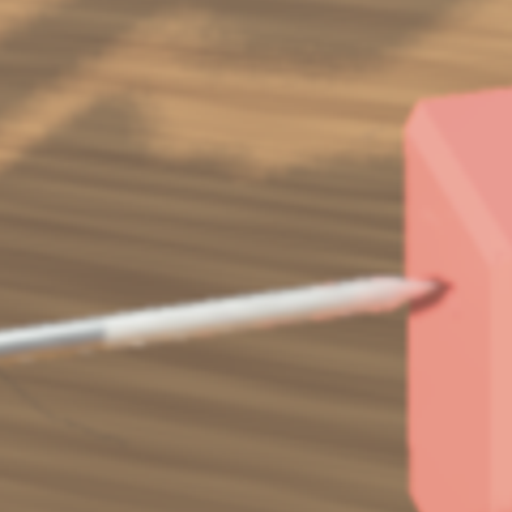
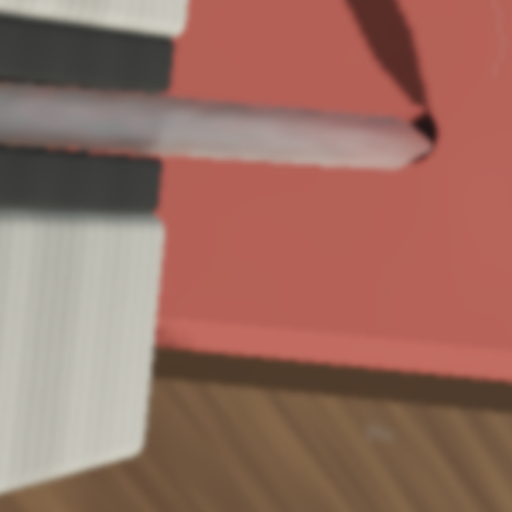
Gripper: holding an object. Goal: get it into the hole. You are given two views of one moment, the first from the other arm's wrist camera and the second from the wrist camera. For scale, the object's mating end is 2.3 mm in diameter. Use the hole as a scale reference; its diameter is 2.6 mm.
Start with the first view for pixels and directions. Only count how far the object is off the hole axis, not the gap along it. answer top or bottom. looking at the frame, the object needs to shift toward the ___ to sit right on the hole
bottom

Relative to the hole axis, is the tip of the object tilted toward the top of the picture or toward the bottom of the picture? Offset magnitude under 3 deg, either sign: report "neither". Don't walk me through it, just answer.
neither

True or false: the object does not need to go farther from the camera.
False
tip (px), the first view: [436, 285]
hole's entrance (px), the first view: [453, 300]
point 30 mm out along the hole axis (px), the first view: [27, 361]
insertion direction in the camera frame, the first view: [0.98, -0.14, 0.14]
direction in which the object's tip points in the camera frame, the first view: [0.98, -0.14, 0.14]
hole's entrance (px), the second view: [411, 134]
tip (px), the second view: [429, 145]
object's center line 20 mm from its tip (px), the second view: [185, 126]
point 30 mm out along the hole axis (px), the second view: [18, 100]
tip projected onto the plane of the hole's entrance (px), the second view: [443, 147]
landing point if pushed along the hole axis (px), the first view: [454, 283]
